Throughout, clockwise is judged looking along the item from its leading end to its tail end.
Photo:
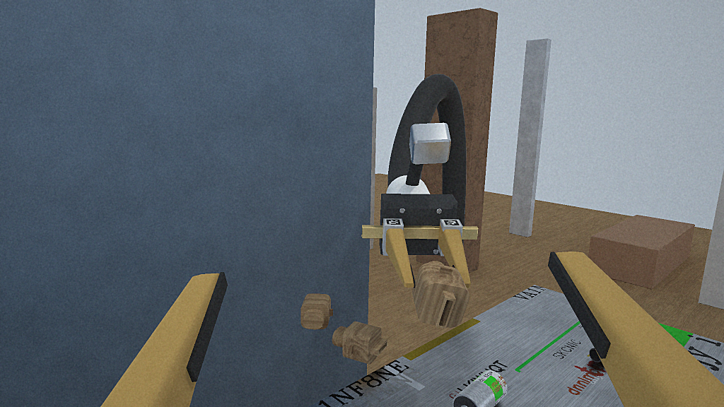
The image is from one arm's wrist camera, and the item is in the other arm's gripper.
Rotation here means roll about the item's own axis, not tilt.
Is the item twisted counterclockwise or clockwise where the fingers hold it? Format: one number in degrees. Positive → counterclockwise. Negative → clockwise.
-12
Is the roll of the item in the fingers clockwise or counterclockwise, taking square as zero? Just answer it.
clockwise
